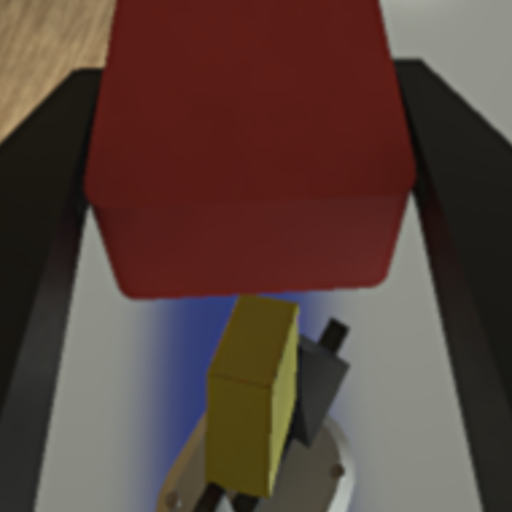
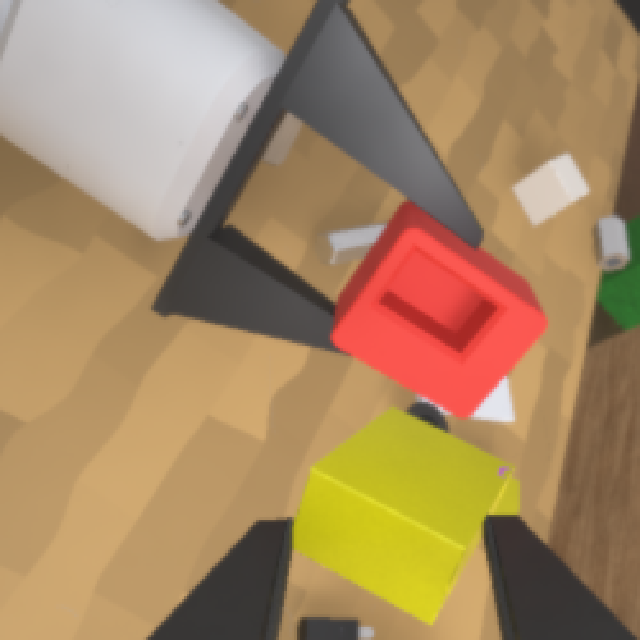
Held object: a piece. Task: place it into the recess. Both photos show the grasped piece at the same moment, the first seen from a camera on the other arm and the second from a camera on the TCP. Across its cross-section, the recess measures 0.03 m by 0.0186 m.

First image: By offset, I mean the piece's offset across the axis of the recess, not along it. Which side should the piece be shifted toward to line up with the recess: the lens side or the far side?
the far side
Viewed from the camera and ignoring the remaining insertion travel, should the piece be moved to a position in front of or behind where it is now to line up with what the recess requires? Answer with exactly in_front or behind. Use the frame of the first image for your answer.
behind
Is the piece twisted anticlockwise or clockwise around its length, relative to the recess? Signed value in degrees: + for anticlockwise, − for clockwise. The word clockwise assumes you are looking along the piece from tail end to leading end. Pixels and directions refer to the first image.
17
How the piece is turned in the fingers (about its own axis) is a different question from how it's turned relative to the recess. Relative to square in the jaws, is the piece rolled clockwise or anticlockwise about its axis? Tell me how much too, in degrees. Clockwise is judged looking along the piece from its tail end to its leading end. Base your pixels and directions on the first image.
20 deg clockwise
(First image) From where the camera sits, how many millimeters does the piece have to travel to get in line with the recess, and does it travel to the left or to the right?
6 mm, to the right
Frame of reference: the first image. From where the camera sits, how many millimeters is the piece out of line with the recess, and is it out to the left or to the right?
6 mm, to the left
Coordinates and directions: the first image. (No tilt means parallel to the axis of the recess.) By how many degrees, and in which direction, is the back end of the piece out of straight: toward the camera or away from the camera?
27°, toward the camera
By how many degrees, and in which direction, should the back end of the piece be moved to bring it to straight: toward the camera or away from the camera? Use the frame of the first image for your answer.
27°, away from the camera
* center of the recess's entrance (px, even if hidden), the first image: (287, 172)
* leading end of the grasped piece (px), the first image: (255, 335)
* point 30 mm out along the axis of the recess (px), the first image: (283, 250)
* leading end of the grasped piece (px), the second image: (439, 468)
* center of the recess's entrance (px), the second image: (439, 307)
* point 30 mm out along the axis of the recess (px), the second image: (447, 355)
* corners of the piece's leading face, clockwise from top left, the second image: (393, 405), (515, 465), (485, 529), (369, 470)
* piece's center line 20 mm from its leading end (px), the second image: (403, 510)
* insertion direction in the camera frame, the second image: [-0.07, -0.53, 0.85]
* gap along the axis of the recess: 71 mm
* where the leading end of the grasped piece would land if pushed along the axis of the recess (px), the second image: (422, 321)
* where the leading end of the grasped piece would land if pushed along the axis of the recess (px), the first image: (251, 182)
